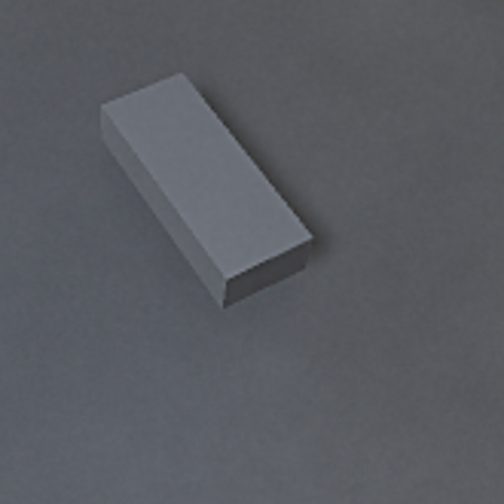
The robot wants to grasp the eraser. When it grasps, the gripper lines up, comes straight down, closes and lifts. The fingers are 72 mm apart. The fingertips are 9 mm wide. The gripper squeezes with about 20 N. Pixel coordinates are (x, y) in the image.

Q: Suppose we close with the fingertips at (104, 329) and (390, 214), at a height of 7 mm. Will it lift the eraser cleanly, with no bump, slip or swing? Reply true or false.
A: true
